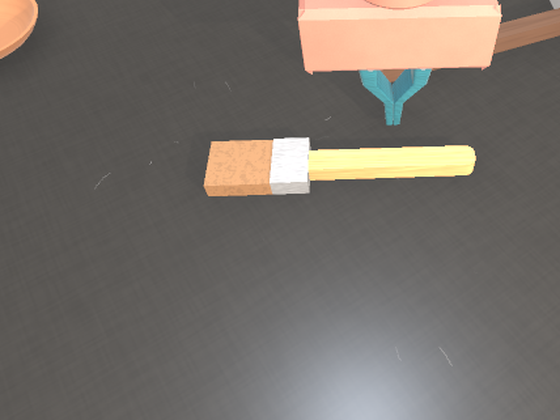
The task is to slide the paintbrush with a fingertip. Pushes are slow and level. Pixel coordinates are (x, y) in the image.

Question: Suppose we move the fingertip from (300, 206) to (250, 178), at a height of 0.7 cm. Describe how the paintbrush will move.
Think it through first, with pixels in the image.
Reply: In the image, it goes mostly left.
The center of mass is at (318, 164).
The push's line passes below the center of mass.
Pushing left, below the center of mass, turns it clockwise.
Answer: It slides, and turns clockwise by about 10° (seen from above).
